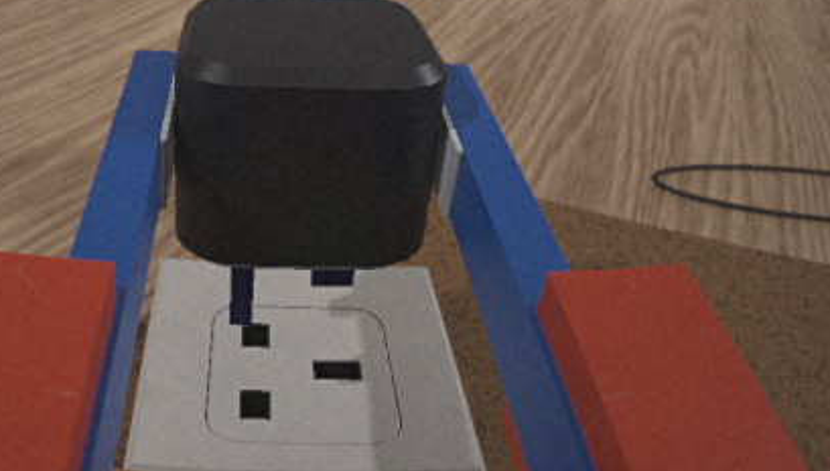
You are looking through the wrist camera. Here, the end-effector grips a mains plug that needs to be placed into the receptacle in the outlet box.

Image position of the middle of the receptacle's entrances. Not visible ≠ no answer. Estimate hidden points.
[301, 369]
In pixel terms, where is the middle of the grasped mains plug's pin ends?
[291, 281]
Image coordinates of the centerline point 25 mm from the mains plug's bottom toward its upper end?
[299, 168]
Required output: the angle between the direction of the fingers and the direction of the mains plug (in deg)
93.9°
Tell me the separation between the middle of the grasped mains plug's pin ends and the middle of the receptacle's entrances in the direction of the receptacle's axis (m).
0.0248 m
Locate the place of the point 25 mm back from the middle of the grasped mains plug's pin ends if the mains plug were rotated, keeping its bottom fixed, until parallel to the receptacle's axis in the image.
[302, 168]
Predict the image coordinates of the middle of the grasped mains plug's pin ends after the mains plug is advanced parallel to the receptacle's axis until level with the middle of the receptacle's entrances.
[282, 375]
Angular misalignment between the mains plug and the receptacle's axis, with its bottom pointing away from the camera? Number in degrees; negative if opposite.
0.0
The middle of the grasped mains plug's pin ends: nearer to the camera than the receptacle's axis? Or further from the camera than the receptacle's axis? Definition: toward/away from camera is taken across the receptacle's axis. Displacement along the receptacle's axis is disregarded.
nearer
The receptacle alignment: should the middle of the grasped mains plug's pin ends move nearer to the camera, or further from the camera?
further
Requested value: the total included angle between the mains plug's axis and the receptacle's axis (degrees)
1.0°
